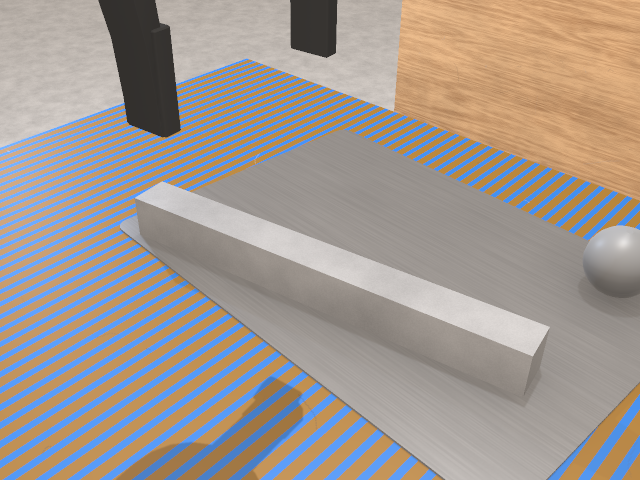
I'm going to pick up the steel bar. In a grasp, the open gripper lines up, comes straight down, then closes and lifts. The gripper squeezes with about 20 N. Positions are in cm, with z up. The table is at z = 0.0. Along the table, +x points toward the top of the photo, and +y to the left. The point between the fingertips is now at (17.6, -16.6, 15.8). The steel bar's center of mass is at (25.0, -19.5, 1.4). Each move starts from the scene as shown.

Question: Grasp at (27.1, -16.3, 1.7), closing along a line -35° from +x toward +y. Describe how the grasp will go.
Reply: It swings in the fingers, since they grip too far from its center of mass.

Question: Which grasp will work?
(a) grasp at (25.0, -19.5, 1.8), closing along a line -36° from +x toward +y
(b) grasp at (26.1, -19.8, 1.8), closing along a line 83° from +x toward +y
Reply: (a)

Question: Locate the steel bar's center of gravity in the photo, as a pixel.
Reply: (317, 274)

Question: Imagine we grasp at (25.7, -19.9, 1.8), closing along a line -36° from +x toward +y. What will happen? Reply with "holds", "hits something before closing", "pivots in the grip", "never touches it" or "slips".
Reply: holds
